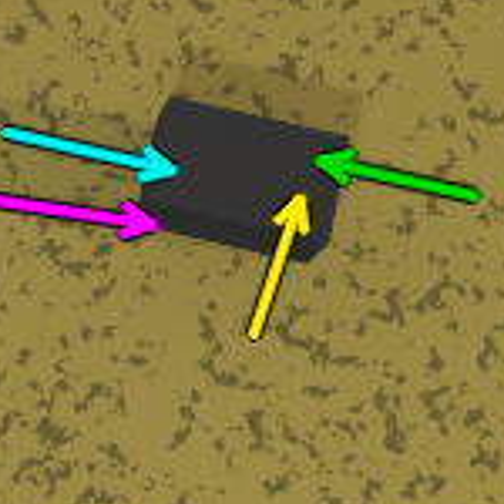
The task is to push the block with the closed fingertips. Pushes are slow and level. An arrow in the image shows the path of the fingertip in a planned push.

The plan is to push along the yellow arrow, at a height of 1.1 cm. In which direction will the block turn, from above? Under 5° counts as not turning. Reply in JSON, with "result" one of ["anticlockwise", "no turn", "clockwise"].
{"result": "anticlockwise"}
